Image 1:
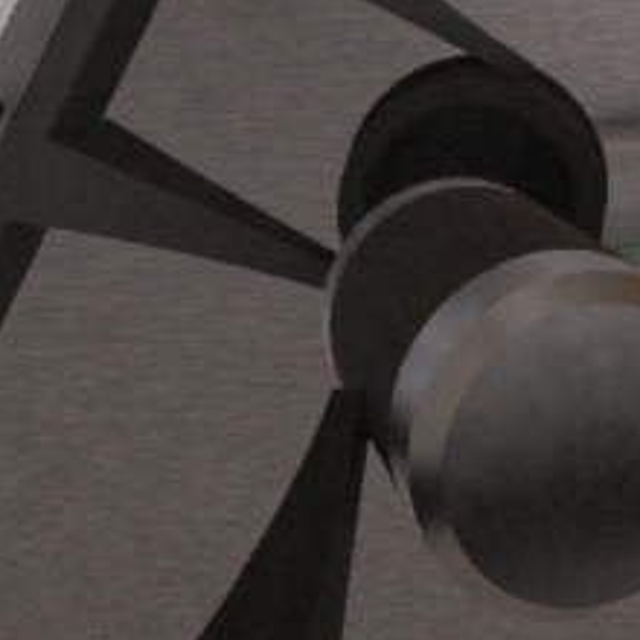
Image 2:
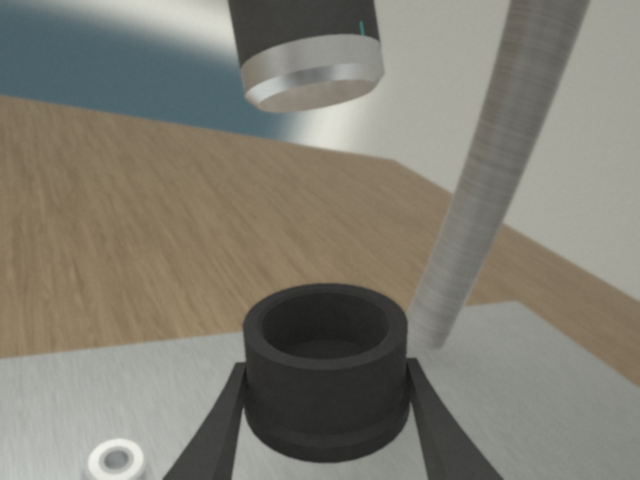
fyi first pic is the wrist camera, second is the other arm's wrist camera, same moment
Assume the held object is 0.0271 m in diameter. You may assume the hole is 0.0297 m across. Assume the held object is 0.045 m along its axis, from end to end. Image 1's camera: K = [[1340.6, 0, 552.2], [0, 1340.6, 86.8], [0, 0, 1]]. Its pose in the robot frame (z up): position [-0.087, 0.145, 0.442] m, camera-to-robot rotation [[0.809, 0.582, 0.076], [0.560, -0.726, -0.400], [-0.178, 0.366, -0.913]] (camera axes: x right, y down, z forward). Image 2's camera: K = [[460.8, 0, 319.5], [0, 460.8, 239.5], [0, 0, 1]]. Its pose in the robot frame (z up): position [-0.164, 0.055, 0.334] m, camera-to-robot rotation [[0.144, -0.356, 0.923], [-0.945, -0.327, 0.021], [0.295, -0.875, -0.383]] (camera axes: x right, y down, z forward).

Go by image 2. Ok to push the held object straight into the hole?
No. Tilt the held object's tail end 8° right and 15° toward the camera, pivoting on its leading end. Then slide it straight in.
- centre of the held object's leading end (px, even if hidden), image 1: [448, 302]
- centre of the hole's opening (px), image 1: [470, 211]
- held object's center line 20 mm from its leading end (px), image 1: [500, 357]
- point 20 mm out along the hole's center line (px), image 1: [463, 244]
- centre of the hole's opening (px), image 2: [325, 319]
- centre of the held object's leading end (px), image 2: [316, 97]
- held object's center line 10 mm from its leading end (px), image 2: [307, 44]
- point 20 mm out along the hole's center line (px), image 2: [323, 238]
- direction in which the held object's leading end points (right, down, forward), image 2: [0.17, 0.98, 0.09]
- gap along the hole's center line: 49 mm
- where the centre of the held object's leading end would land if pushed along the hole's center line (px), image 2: [322, 319]
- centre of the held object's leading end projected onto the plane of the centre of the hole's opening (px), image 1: [471, 207]
